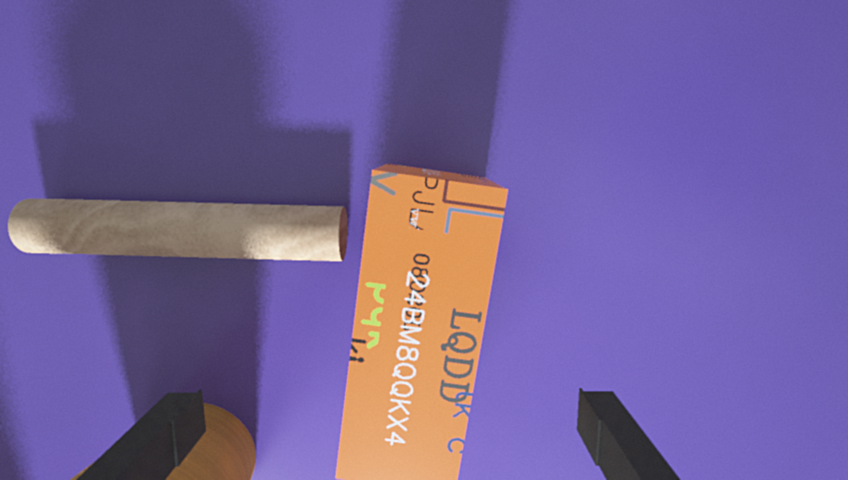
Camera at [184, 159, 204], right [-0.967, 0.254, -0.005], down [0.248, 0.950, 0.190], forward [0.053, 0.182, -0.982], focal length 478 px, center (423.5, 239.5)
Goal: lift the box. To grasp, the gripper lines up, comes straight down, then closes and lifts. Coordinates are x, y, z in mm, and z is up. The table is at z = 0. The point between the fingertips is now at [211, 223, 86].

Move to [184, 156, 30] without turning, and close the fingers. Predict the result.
The fingers miss it, and close on air.

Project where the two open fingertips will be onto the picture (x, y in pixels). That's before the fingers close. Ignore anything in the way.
[284, 139] and [565, 138]

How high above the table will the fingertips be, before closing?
30 mm

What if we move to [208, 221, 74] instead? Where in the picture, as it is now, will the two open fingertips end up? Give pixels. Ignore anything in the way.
[230, 379] and [573, 378]

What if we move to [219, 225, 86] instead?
[179, 422] and [550, 421]

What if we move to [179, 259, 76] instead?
[361, 471] and [695, 470]

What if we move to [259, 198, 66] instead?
[59, 336] and [387, 335]

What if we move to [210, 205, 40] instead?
[250, 294] and [531, 293]

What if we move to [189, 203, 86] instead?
[257, 321] and [645, 319]

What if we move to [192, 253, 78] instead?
[313, 470] and [652, 469]
